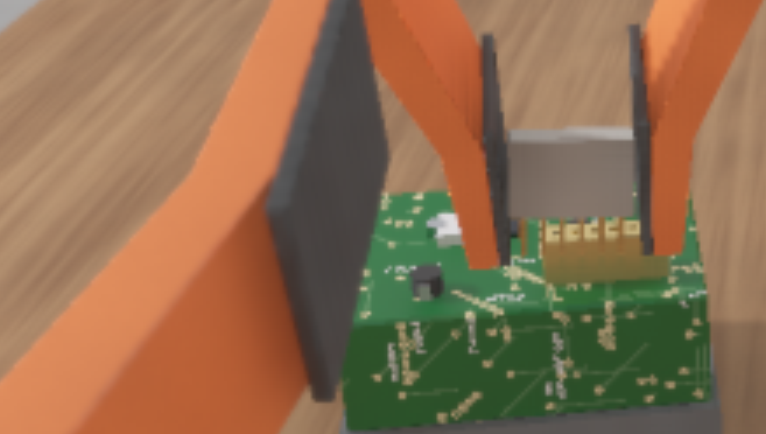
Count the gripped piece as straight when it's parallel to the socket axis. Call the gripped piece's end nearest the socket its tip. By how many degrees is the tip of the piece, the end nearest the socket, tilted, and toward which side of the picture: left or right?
3° to the left
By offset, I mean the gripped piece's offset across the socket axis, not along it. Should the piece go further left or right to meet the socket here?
right
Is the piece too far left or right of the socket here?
left
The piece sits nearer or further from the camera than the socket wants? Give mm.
Nearer, 13 mm.
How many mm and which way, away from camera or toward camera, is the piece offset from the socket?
13 mm toward the camera.
